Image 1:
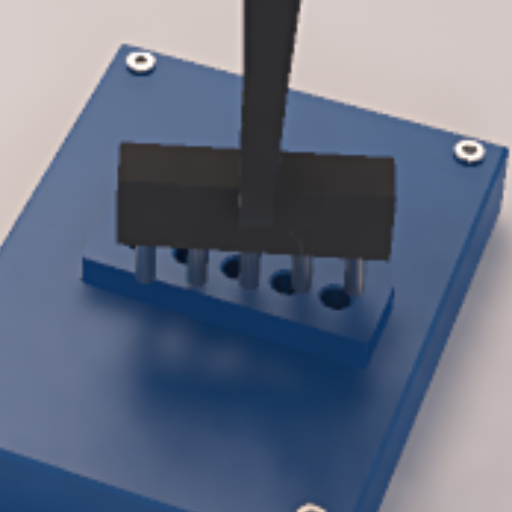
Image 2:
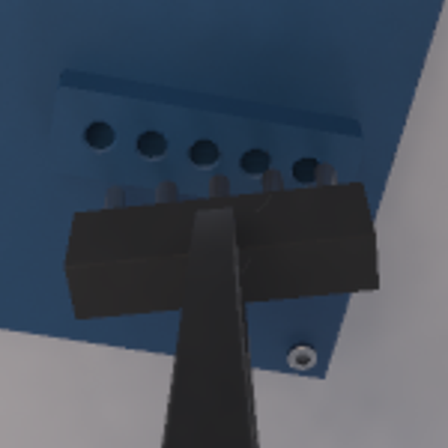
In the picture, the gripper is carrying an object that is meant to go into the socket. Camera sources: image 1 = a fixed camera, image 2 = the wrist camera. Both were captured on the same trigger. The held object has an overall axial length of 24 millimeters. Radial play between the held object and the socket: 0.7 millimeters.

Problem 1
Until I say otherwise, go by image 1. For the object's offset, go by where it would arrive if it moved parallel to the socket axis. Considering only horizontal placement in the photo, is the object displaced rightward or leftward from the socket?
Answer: It's displaced rightward.

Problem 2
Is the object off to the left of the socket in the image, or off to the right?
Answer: It's off to the right.

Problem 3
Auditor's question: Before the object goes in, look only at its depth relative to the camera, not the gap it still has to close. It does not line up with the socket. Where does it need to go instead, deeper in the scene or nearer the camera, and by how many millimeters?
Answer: Deeper in the scene, 4.4 mm

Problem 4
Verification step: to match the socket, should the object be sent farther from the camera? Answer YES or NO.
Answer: YES

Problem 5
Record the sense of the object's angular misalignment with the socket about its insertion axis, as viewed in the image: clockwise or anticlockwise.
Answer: anticlockwise

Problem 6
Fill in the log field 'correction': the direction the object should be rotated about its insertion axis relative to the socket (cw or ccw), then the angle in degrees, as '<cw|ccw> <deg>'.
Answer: cw 18

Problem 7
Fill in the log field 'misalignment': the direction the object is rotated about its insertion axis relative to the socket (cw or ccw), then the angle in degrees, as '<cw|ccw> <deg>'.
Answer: ccw 18
